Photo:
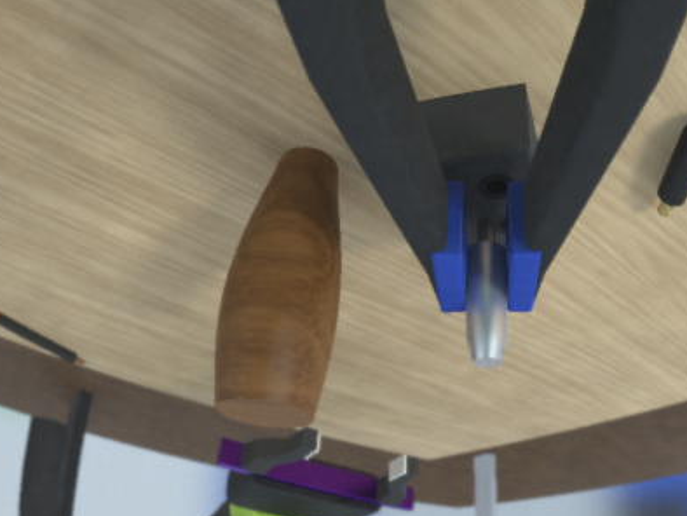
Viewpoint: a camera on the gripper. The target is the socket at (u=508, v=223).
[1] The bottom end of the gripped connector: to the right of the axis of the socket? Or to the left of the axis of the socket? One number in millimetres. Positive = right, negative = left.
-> -7.1

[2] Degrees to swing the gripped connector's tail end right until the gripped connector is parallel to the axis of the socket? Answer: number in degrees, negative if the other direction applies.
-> 0

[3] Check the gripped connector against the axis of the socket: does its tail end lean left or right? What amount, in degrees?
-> 0 deg

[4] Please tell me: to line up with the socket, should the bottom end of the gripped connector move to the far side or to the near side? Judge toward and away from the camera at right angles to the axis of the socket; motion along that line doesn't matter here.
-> Far side

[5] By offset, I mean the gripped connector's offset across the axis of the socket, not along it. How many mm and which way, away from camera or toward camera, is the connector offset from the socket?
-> 3.5 mm toward the camera.
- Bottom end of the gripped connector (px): (485, 222)
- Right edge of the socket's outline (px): (518, 223)
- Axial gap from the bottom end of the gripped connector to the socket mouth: 1.6 mm
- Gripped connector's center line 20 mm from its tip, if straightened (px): (486, 278)
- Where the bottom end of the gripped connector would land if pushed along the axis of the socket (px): (485, 217)
